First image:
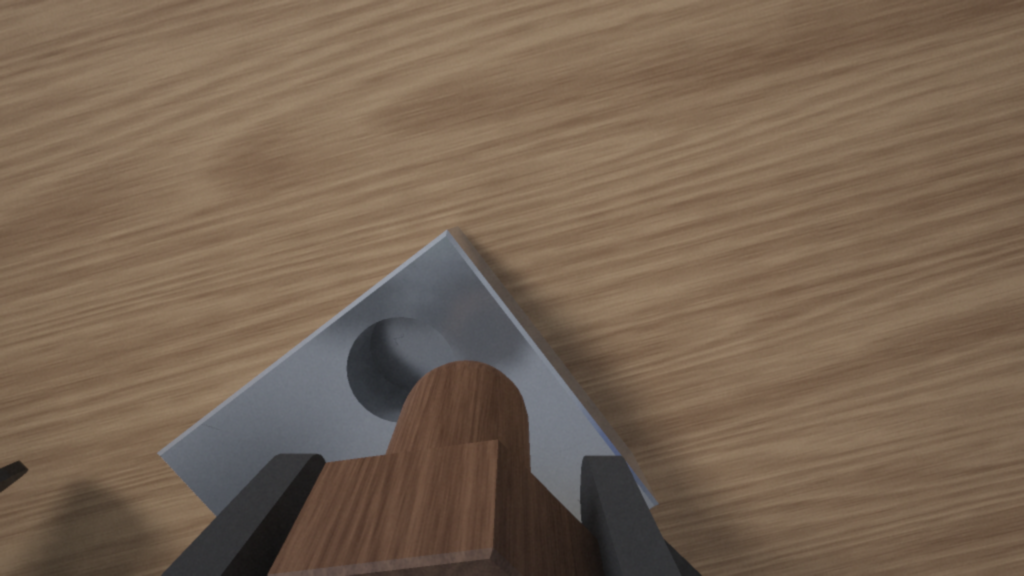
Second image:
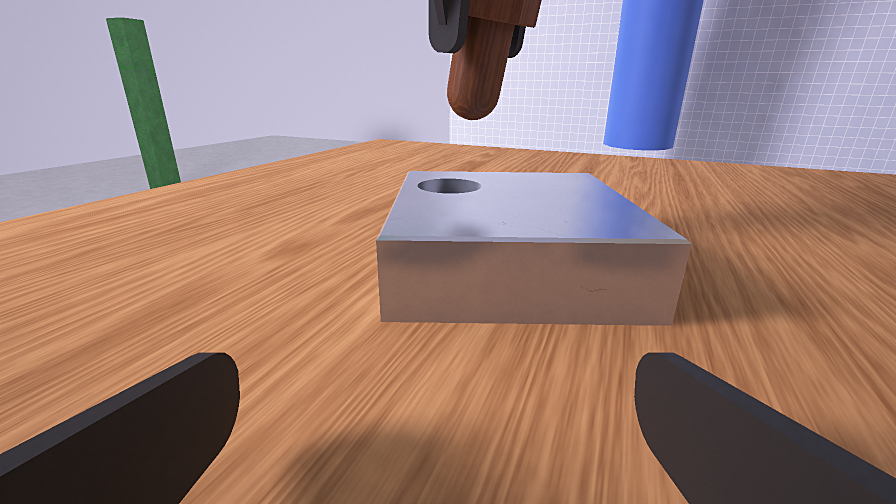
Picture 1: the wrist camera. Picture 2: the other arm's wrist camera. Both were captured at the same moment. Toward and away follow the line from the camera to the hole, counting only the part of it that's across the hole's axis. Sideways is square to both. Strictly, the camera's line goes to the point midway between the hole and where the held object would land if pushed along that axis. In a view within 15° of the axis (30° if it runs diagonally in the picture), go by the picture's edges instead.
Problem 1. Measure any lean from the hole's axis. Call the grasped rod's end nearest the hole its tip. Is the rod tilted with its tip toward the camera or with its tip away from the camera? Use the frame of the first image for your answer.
It's tilted 11° with its tip toward the camera.
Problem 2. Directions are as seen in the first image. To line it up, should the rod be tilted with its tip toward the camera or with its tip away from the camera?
Tilt it 11° with its tip away from the camera.
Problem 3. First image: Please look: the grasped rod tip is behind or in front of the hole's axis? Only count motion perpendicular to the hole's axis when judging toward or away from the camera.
in front
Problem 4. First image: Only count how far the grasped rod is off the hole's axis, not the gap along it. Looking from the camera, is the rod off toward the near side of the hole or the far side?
Near side
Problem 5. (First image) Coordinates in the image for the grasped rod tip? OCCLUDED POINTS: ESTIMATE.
(470, 390)
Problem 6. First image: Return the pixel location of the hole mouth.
(401, 370)
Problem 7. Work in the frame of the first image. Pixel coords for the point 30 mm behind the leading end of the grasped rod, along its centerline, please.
(449, 526)
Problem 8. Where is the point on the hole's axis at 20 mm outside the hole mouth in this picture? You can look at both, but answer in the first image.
(378, 405)
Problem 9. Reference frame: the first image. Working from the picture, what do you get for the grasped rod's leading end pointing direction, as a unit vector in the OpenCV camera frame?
[0.01, -0.35, 0.94]
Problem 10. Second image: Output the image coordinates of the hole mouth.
(449, 185)
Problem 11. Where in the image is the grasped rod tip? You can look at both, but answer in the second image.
(468, 118)
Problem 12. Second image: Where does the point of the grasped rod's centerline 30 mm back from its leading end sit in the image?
(484, 33)
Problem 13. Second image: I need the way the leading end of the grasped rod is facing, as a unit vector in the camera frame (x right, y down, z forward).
[-0.16, 0.85, 0.49]
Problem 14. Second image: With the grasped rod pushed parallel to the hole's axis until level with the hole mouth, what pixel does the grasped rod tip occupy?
(466, 176)
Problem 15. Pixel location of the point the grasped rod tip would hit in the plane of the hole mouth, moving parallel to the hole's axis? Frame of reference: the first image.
(477, 353)
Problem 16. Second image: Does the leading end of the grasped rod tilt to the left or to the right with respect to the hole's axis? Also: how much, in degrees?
left, 9°
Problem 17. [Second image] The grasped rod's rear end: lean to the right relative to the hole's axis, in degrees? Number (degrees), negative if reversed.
9
